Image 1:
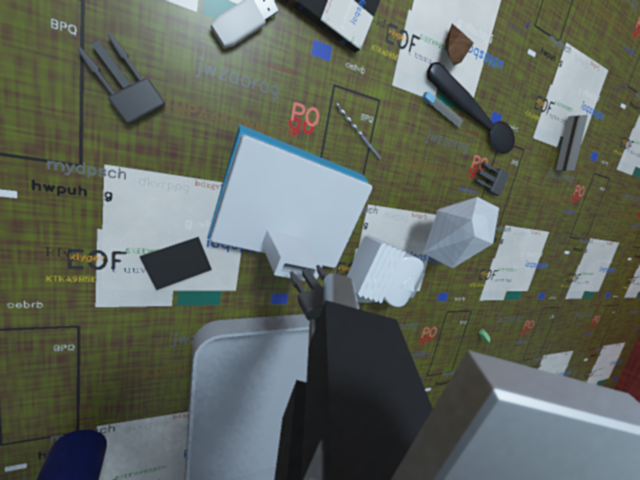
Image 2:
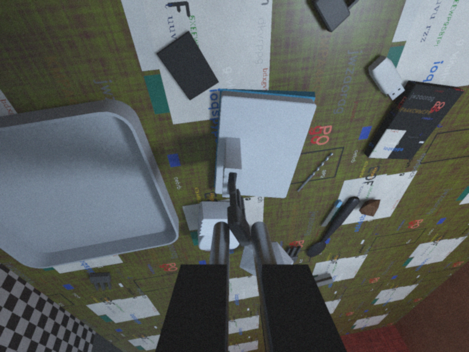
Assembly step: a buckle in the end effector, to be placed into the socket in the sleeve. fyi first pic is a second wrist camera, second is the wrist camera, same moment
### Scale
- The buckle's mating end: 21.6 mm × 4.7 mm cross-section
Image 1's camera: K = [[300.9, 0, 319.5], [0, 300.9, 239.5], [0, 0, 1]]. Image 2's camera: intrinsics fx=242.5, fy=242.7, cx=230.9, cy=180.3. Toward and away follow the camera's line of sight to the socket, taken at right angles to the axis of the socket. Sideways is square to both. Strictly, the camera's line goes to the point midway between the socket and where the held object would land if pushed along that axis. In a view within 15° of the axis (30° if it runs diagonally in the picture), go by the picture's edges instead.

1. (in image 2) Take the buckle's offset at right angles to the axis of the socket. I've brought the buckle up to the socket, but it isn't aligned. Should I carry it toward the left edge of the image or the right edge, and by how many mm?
The left edge, 3.5 mm

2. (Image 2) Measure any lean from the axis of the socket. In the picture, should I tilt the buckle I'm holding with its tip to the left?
No

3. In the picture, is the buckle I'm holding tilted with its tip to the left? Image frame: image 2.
Yes

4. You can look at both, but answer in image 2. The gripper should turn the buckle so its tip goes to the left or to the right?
So the tip goes to the right.

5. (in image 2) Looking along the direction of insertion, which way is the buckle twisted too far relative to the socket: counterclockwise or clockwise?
counterclockwise

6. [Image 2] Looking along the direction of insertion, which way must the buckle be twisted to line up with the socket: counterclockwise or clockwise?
clockwise

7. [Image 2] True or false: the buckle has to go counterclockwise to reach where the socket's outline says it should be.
False.

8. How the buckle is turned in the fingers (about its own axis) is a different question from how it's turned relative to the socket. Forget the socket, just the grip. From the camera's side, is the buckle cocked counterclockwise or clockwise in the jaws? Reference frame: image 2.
counterclockwise

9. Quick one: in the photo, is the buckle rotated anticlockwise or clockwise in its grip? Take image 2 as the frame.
It's rotated anticlockwise in its grip.

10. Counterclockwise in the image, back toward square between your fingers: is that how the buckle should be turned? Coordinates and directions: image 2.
No
